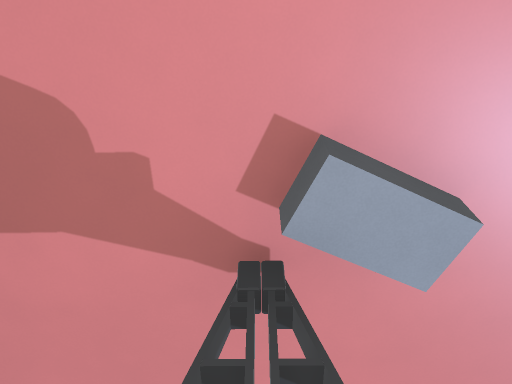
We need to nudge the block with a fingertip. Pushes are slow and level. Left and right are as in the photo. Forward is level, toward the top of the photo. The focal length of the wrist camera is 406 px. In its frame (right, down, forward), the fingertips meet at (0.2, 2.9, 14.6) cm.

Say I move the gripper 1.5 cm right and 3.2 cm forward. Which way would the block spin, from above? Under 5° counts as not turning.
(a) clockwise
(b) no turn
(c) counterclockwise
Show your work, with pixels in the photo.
The push goes from (260, 272) to (307, 195).
In the photo, it goes mostly up.
The center of mass is at (374, 215). Projected to the push's height, it's at (372, 210).
The push's line passes left of the center of mass.
Pushing up, left of the center of mass, turns it clockwise.
Answer: a

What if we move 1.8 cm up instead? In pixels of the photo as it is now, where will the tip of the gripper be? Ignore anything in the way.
(261, 308)
